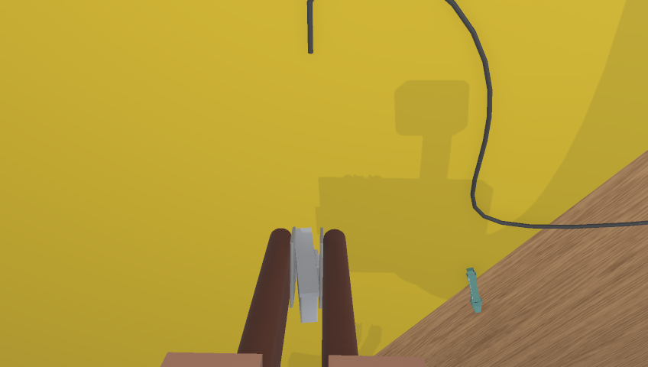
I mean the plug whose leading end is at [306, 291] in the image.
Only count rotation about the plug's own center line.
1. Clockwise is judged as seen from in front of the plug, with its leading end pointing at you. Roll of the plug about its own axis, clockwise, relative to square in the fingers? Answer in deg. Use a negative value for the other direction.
7.0
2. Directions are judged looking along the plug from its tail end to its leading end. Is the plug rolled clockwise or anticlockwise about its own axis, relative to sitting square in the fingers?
anticlockwise
